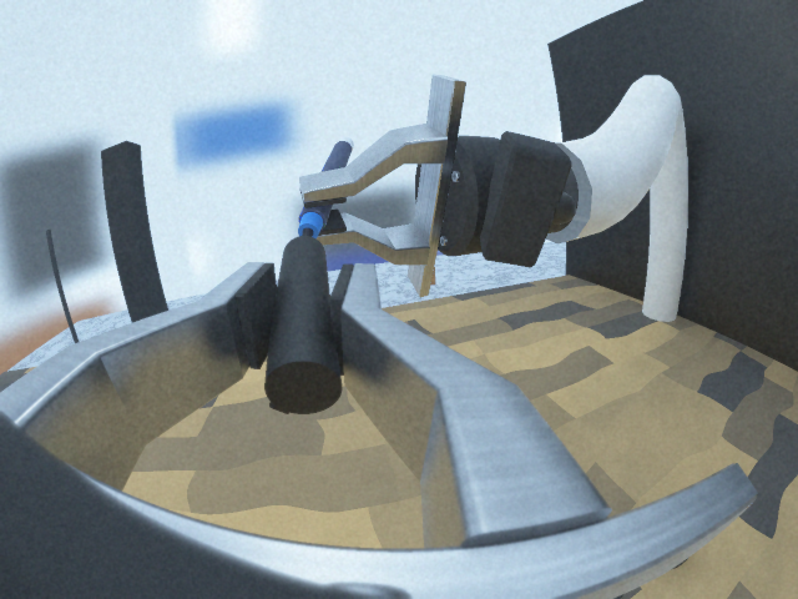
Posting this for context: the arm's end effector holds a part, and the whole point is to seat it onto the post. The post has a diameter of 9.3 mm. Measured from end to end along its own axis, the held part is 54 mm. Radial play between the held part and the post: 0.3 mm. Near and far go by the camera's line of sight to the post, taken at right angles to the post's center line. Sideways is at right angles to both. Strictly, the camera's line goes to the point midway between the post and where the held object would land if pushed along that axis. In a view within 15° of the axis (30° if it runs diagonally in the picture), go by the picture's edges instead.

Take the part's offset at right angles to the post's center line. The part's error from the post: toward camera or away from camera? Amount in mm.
Toward camera, 12.2 mm.

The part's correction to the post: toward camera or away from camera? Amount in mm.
Away from camera, 12.2 mm.

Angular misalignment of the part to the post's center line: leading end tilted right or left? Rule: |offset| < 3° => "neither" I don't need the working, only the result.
left

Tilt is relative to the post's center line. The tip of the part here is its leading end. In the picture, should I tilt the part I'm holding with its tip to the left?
No

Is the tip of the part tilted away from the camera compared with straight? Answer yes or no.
yes

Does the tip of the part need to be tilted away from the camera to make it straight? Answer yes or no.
no

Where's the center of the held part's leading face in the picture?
(304, 255)

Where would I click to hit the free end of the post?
(305, 240)

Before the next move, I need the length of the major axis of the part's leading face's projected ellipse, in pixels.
43

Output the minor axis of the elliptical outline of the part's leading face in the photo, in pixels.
39

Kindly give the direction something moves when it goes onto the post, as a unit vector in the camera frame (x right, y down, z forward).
[0.01, -0.71, 0.70]

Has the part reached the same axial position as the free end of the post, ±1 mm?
no

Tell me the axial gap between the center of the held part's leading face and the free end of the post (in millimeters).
23.2

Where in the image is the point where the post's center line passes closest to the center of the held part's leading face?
(290, 281)

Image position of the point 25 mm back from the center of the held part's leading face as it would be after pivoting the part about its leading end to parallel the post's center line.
(283, 317)
